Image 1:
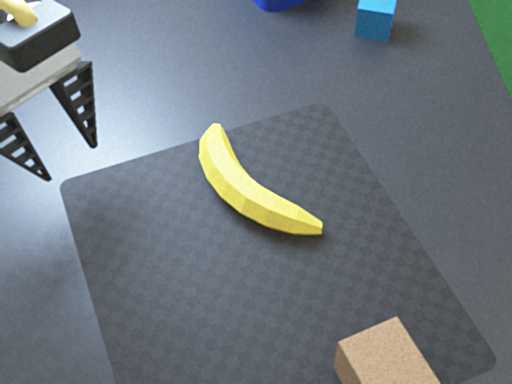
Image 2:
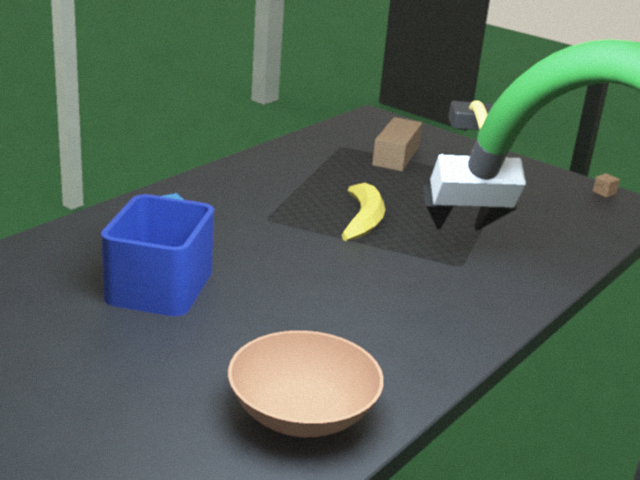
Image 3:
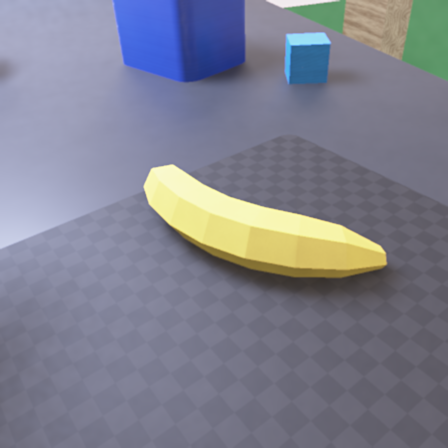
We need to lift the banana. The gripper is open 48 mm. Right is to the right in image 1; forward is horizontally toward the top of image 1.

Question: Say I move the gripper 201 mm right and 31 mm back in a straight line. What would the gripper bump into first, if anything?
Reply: Nothing
